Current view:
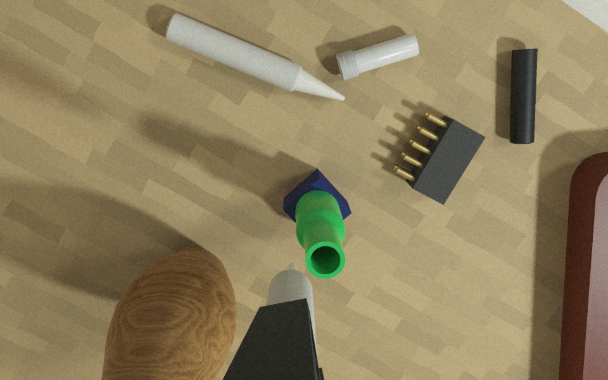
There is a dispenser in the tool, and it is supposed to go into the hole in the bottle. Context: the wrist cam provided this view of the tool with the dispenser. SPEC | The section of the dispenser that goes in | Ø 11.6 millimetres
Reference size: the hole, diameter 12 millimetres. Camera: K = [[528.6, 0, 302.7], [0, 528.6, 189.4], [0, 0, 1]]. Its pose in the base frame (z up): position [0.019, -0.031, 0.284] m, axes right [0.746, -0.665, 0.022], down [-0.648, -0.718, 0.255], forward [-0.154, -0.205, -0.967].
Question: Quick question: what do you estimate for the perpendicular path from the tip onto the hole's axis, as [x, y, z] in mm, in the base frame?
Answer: [9.1, -9.9, 0.0]
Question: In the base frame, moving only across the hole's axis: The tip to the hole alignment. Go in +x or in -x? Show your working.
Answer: Move right ≈ 13.2 mm, along [0.80, -0.60, 0.00]
Move away from the camera ≈ 2.4 mm, along [-0.60, -0.80, 0.00]
x: 13.2 × 0.8 + 2.4 × -0.6 = 9.1 mm
Answer: +x
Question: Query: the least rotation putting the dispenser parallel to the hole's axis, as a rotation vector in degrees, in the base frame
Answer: [5, -3, 0]
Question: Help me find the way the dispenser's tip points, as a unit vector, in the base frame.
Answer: [-0.05, -0.08, -1.00]
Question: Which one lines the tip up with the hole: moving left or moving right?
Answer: right
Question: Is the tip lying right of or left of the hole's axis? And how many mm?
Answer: left, 13.2 mm
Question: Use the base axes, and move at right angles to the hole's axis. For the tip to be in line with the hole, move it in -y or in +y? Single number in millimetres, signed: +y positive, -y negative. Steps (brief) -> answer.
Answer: Move right ≈ 13.2 mm, along [0.80, -0.60, 0.00]
Move away from the camera ≈ 2.4 mm, along [-0.60, -0.80, 0.00]
y: 13.2 × -0.6 + 2.4 × -0.8 = -9.8 mm
Answer: -9.8
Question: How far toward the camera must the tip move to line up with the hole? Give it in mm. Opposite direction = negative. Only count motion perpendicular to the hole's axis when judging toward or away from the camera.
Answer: -2.4
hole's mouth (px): [325, 260]
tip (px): [291, 265]
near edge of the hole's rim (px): [324, 246]
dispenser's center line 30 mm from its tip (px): [290, 293]
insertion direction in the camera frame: [-0.02, -0.26, 0.97]
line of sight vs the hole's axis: 23°
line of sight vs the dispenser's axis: 17°
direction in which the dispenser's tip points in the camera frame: [-0.01, -0.16, 0.99]
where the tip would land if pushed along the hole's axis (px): [291, 257]
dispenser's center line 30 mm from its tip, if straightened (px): [291, 301]
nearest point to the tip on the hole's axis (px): [326, 268]
